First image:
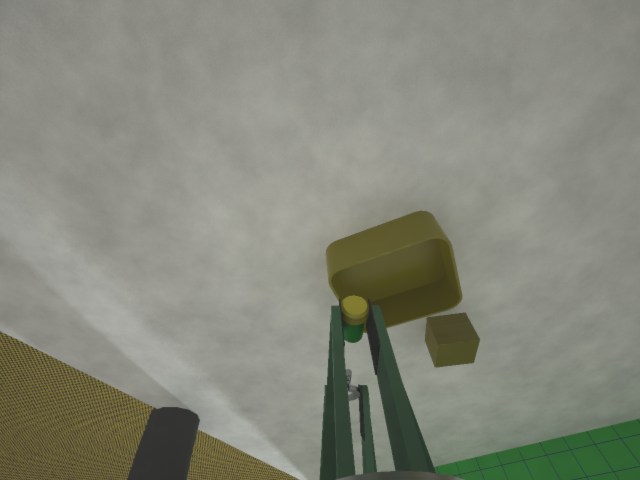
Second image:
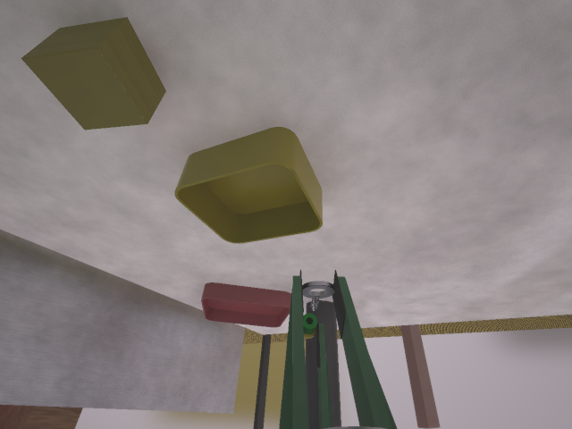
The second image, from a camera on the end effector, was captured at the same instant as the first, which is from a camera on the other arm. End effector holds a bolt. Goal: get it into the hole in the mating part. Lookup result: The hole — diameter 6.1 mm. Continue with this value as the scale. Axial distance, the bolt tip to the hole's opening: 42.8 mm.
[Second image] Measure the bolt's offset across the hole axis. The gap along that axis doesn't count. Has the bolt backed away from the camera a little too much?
No
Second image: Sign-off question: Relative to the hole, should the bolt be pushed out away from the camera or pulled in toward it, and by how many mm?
Out away from the camera, 3.3 mm
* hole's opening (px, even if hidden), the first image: (351, 333)
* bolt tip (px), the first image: (348, 372)
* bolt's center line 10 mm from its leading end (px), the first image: (347, 378)
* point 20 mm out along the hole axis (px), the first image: (350, 350)
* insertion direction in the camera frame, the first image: [0.00, -0.77, -0.63]
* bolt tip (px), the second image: (313, 307)
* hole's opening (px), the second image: (309, 320)
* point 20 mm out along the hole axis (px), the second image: (311, 313)
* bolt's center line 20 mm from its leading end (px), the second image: (316, 297)
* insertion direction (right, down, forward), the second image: [0.00, 0.62, 0.79]
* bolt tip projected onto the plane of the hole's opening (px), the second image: (309, 324)
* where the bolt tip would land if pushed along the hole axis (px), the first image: (352, 338)
